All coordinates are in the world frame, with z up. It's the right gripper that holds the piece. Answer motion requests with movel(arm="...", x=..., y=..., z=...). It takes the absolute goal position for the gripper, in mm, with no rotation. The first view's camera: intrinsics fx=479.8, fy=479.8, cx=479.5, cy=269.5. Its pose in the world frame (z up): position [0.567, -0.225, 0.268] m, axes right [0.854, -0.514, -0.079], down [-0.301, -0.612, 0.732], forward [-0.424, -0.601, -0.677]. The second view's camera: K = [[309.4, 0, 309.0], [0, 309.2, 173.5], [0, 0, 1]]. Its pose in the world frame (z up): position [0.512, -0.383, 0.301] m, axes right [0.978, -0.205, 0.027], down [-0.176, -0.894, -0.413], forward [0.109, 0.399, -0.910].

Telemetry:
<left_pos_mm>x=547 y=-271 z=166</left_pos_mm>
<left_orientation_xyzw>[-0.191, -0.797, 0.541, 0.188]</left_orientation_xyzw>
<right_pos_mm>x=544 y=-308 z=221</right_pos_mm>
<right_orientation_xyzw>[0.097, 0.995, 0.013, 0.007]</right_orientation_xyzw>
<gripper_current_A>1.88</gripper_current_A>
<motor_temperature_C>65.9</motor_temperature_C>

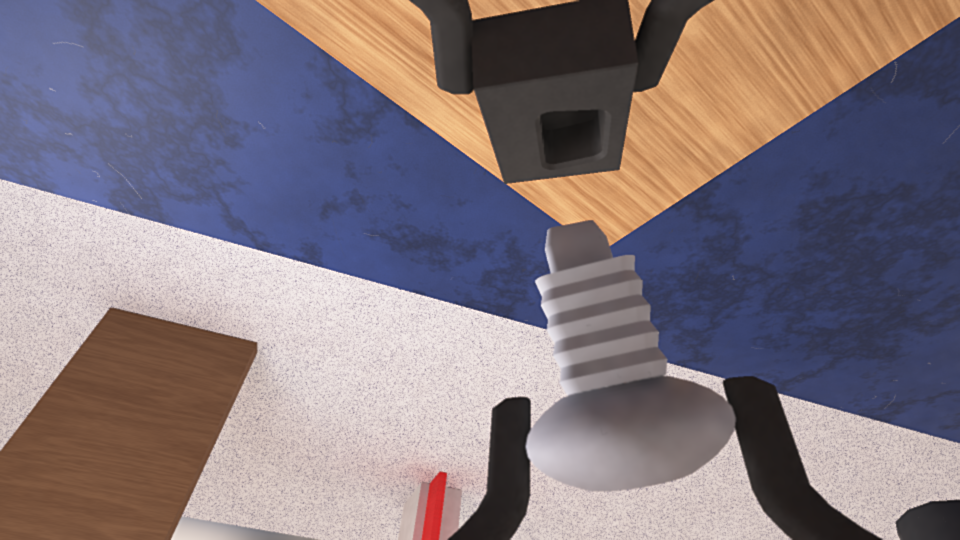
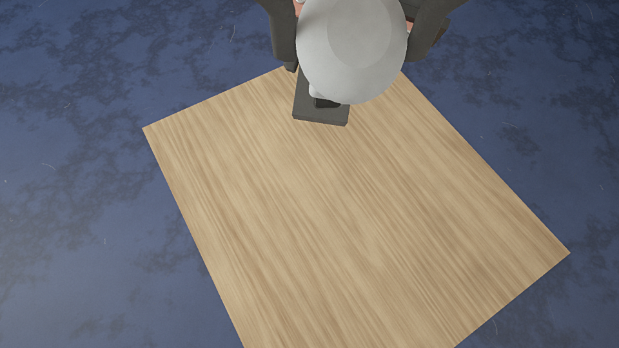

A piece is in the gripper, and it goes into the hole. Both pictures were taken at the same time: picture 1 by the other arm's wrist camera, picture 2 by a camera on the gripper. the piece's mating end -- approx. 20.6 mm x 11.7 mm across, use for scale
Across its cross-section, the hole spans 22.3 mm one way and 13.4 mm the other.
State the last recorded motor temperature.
65.9 C

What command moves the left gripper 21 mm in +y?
movel(arm="left", x=547, y=-250, z=166)

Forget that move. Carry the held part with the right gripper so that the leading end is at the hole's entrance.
movel(arm="right", x=549, y=-300, z=200)
